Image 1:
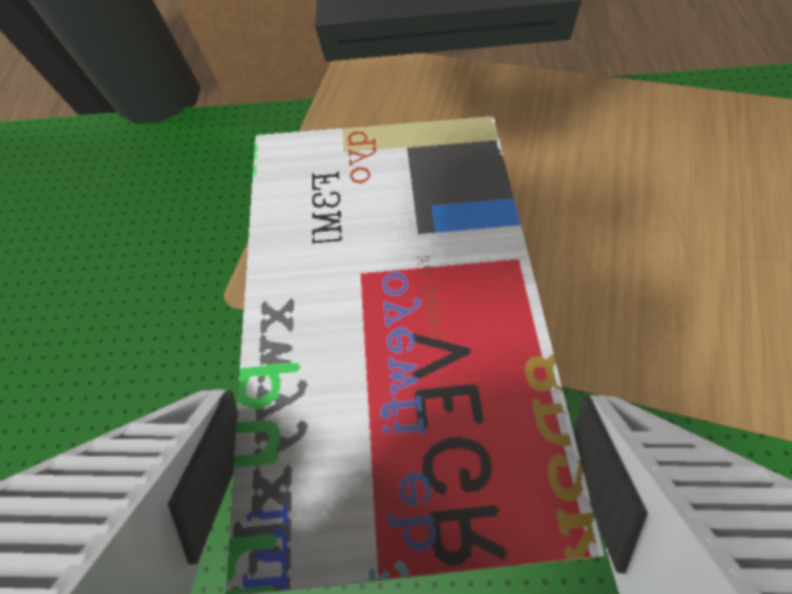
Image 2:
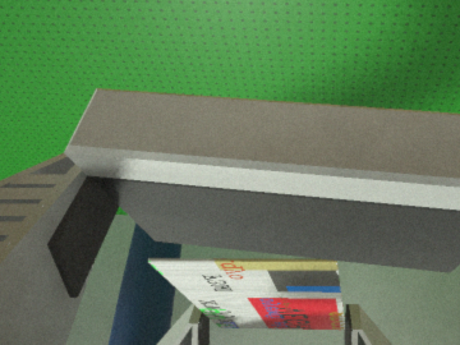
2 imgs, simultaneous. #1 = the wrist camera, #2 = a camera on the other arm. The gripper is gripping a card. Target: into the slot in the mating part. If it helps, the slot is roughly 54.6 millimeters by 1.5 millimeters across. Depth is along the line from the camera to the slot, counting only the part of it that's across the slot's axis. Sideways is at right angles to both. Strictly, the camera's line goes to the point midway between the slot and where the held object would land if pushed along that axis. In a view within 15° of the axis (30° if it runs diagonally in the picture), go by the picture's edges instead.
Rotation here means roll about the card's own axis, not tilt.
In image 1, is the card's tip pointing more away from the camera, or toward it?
Away
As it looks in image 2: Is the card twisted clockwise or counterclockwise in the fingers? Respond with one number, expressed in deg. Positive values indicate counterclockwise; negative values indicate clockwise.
0
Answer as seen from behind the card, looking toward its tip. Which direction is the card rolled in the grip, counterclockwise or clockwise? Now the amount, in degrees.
0 degrees
